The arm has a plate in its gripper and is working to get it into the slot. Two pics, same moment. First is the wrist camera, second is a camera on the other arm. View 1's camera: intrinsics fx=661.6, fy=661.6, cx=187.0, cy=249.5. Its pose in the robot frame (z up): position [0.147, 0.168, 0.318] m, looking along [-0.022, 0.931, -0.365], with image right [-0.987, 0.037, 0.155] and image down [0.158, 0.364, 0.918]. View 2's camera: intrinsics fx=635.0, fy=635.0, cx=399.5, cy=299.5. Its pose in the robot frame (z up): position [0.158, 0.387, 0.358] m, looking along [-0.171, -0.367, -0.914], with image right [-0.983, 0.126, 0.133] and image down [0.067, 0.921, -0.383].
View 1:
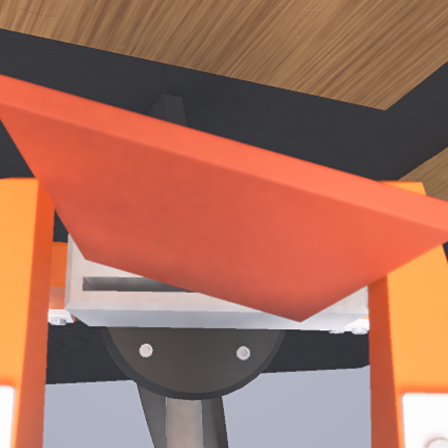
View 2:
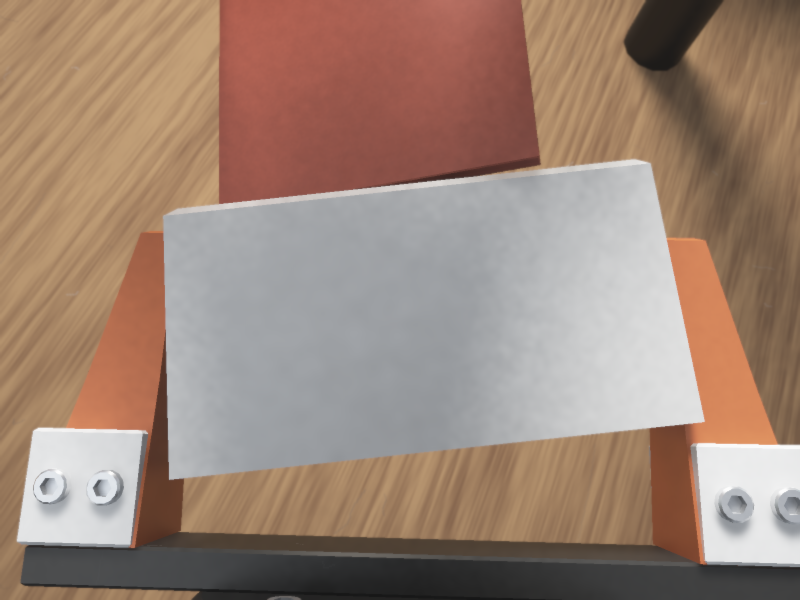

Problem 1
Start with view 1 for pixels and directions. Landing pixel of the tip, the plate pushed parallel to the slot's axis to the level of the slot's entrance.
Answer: [194, 285]

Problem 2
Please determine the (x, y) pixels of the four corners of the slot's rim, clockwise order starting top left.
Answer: [82, 276], [305, 279], [306, 294], [82, 290]

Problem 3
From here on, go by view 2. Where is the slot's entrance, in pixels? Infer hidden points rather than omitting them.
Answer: [371, 198]

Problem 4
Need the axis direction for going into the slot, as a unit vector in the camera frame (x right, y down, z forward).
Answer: [0.10, 0.97, -0.22]

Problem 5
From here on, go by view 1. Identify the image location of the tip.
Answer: [194, 284]

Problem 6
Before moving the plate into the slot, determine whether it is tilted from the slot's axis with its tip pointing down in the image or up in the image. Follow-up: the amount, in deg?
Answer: up, 0.2°

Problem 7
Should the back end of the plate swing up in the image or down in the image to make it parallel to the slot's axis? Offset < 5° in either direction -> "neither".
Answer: neither

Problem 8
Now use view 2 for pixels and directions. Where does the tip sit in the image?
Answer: [371, 191]

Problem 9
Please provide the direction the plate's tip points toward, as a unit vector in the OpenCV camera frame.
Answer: [0.06, 0.97, -0.22]

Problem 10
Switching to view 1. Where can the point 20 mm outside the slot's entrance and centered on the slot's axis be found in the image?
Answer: [193, 270]

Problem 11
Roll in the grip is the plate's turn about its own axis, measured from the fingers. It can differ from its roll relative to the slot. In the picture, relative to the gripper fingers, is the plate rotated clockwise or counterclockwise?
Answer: It's rotated clockwise.

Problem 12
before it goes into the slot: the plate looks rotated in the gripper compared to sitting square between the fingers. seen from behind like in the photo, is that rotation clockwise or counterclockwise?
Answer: clockwise

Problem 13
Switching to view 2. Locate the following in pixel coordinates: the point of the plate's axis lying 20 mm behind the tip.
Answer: [365, 86]

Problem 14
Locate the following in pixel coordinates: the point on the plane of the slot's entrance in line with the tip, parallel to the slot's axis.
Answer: [371, 198]

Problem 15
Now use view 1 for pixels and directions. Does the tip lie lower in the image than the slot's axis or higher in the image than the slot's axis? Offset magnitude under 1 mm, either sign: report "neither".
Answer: neither

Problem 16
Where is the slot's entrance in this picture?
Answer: [194, 285]

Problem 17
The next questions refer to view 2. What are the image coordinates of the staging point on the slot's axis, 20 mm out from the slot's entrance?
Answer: [361, 94]

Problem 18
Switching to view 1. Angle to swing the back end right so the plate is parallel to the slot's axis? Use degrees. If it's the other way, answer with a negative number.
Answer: -2.5

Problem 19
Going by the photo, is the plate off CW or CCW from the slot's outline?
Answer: It's off 15.2° CW.

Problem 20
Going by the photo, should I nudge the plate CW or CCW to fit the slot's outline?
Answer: Nudge it 15.2° CCW.
